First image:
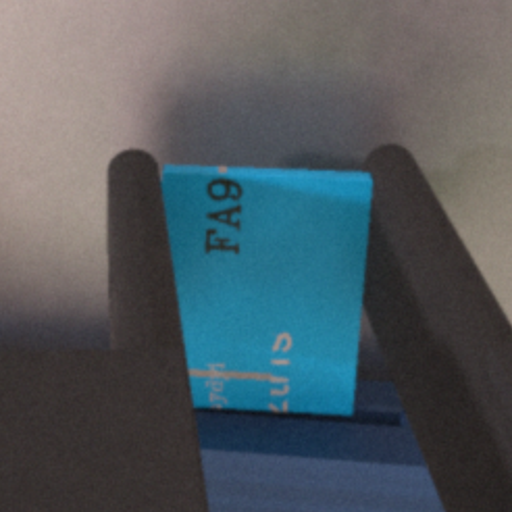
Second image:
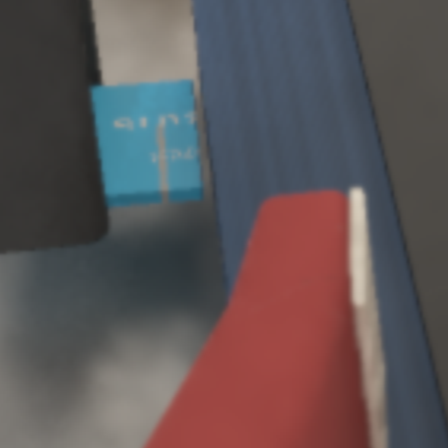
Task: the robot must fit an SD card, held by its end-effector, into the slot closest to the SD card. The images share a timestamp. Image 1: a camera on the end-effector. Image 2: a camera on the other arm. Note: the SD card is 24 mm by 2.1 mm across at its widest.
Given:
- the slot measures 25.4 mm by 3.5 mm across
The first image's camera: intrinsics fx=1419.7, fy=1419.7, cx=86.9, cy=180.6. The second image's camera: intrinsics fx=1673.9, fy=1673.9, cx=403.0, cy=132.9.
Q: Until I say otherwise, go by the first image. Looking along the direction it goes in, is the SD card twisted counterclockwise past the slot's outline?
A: Yes.

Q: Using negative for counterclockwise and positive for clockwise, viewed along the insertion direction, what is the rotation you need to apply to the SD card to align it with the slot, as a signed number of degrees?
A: +4°

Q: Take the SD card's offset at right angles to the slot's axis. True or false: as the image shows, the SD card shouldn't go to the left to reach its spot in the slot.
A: True

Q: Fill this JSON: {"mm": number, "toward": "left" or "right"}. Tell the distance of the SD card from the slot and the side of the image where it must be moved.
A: {"mm": 5.4, "toward": "right"}

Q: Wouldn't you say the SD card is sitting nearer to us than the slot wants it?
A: Yes

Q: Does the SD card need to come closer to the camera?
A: No.

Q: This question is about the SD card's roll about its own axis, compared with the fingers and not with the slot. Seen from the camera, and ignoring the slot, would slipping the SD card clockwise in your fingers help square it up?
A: No

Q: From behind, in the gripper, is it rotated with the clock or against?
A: with
